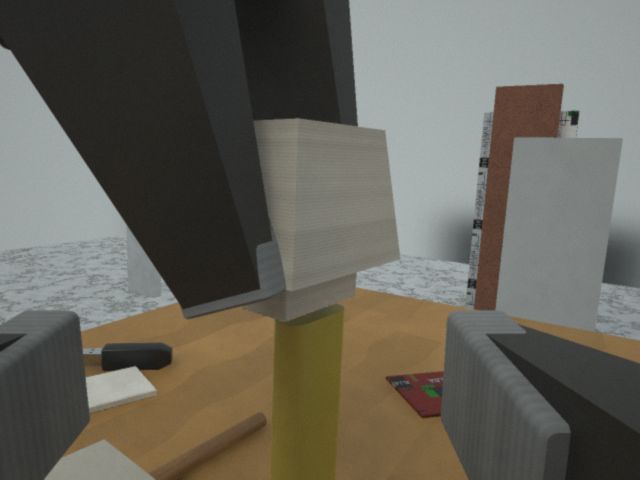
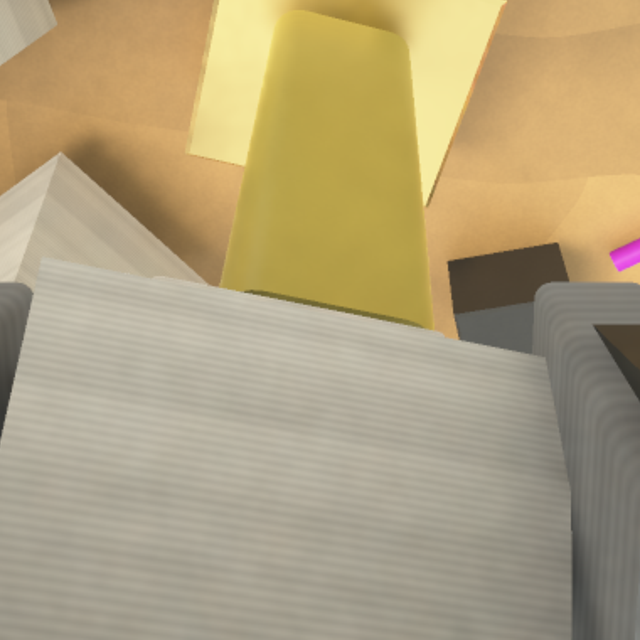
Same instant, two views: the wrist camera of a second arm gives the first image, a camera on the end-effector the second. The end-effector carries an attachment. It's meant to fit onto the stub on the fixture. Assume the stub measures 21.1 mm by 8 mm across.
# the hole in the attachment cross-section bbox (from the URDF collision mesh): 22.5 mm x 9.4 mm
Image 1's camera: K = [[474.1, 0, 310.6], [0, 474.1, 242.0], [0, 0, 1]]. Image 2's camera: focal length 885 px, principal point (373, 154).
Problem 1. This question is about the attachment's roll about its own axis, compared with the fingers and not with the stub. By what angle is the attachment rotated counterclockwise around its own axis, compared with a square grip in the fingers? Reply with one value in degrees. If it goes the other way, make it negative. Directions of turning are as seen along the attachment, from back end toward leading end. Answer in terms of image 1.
-15.0

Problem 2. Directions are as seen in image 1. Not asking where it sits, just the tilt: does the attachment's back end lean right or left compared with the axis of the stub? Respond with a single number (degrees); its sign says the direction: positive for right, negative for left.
-0.8

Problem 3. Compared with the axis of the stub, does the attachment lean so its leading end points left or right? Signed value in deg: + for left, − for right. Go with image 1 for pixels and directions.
-0.8

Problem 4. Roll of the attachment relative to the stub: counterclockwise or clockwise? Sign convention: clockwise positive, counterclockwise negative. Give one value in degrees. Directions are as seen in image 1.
-0.4

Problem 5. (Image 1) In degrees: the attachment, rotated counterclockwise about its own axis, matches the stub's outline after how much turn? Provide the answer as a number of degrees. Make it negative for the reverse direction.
-0.4

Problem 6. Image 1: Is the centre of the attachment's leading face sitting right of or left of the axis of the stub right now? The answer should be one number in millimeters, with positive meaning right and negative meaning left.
-2.3

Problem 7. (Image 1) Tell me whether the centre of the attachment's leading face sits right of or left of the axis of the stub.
Left

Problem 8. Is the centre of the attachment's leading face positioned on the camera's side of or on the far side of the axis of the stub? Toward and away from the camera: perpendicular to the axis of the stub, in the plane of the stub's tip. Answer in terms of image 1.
Camera's side

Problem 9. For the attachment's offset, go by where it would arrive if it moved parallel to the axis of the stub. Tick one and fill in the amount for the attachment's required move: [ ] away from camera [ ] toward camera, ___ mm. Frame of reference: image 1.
Away from camera, 2.5 mm
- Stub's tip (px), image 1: (311, 313)
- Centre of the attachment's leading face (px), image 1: (301, 302)
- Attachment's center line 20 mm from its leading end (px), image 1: (303, 214)
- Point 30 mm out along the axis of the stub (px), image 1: (316, 183)
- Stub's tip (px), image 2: (325, 336)
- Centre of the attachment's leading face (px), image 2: (287, 354)
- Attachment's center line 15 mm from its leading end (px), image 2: (271, 500)
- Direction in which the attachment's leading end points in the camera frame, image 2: [0.00, -0.53, 0.85]
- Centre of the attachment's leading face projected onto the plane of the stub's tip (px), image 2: (290, 328)
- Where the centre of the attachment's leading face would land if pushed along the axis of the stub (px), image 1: (301, 316)

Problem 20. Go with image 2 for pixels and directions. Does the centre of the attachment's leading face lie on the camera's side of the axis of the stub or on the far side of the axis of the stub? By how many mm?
0.7 mm to the camera's side

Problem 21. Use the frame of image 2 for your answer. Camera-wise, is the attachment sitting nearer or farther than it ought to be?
nearer
